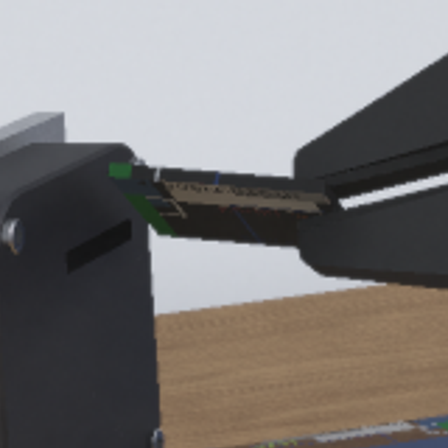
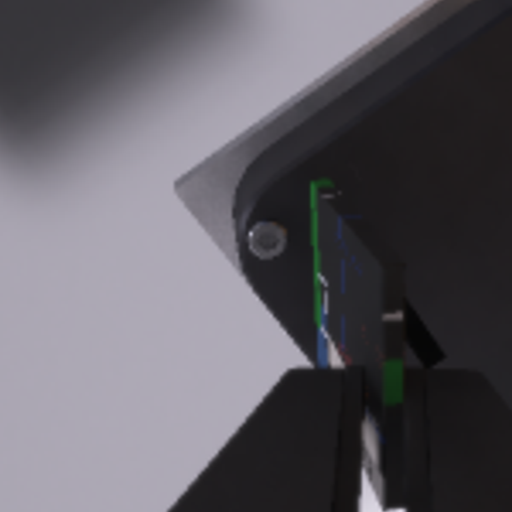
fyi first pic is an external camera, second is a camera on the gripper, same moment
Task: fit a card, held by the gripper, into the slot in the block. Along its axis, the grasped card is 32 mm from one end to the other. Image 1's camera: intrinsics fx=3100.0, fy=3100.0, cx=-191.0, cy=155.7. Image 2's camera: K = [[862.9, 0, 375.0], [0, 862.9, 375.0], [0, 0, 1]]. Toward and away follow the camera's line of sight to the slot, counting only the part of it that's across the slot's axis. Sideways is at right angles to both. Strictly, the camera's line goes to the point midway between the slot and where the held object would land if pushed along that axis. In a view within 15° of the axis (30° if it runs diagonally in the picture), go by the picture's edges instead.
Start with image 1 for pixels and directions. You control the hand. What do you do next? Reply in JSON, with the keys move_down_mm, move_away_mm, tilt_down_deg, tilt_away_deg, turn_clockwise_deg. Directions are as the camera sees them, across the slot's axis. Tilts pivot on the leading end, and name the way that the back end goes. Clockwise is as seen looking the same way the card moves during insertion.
{"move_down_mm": 6.6, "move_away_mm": -6.2, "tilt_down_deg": -4, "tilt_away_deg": -1, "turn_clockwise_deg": -32}
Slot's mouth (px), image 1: x=99, y=245
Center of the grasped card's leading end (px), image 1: x=134, y=200
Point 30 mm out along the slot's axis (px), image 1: x=298, y=248
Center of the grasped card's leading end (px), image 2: x=323, y=280
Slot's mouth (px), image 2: x=387, y=293
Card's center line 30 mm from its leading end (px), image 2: x=388, y=386
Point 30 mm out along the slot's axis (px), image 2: x=449, y=408
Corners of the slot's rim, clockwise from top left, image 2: x=320, y=222, x=343, y=206, x=447, y=357, x=426, y=370
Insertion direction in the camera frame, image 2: [-0.19, -0.45, 0.87]
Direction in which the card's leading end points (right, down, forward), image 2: [-0.25, -0.41, 0.88]
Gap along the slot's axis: 2.8 mm
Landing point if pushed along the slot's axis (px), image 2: x=320, y=271
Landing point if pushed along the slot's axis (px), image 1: x=116, y=200
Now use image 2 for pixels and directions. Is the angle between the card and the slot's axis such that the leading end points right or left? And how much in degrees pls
Left, 4°
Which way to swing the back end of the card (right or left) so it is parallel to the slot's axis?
Left
